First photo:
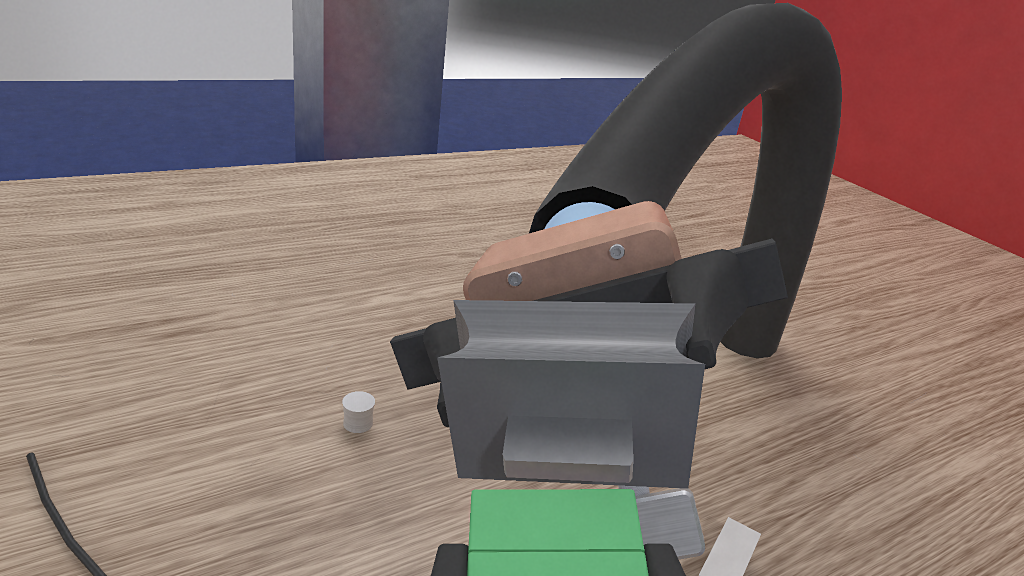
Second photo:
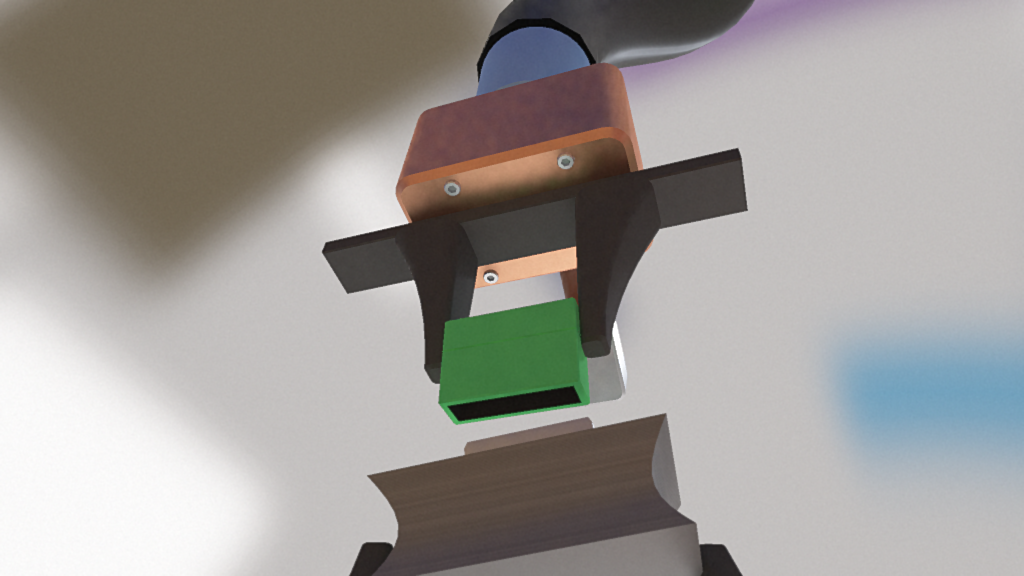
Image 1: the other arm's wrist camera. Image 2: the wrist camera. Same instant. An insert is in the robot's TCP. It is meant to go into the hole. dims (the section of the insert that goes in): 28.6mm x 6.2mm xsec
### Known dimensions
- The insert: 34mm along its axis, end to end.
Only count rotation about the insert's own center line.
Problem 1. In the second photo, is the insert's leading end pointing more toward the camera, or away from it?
Away

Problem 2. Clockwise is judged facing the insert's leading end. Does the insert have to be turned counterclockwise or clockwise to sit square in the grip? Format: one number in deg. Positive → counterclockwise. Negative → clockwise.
15
